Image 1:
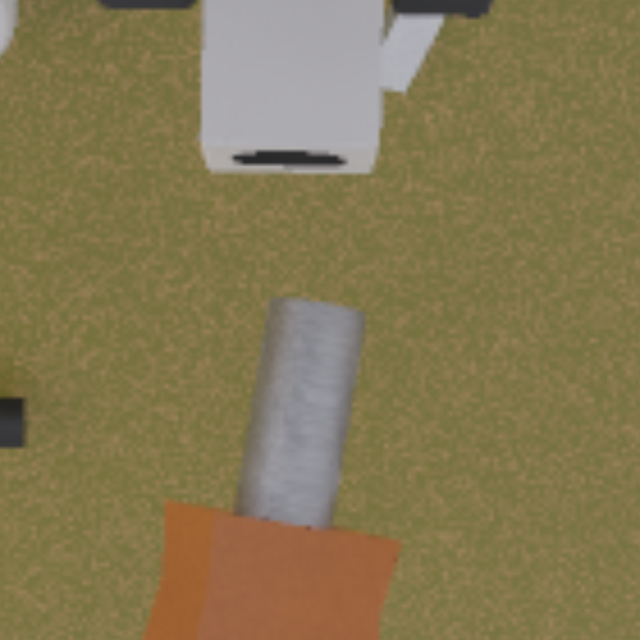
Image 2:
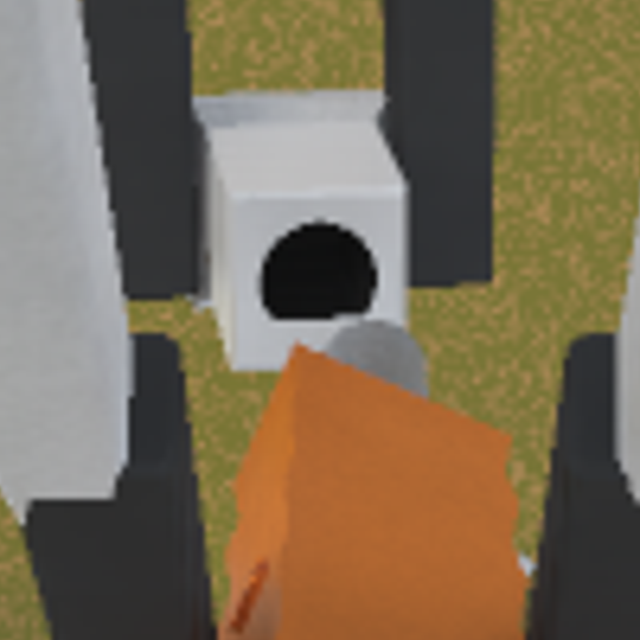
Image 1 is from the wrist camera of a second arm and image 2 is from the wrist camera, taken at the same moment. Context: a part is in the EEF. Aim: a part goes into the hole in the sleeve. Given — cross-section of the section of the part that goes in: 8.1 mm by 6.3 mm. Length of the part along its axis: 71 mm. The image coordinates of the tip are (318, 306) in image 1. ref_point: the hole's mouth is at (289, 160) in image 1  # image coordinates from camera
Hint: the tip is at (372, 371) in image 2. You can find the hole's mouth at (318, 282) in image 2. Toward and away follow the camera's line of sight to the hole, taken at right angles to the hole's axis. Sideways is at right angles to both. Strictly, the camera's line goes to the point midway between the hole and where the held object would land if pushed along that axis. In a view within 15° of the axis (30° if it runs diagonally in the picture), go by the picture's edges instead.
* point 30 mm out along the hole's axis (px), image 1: (279, 538)
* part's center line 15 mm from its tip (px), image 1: (287, 489)
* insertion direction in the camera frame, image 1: [0.03, -1.00, 0.05]
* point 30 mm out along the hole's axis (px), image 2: (372, 424)
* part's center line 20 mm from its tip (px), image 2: (371, 474)
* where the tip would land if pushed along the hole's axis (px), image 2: (352, 320)
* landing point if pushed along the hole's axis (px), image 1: (321, 167)
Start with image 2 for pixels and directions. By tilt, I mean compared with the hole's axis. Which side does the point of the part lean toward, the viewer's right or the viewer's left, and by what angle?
The viewer's right, 8°
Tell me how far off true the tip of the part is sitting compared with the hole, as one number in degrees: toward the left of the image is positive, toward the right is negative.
-8°
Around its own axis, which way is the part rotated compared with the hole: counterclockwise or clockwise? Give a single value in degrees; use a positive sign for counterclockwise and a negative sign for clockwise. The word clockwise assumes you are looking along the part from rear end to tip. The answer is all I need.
-24
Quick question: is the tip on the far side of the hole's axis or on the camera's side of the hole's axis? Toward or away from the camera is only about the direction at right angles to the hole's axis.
far side
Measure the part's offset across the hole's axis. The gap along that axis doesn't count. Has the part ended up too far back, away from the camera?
Yes
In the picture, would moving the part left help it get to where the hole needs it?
Yes
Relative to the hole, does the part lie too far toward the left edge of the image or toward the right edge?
It lies too far toward the right edge.
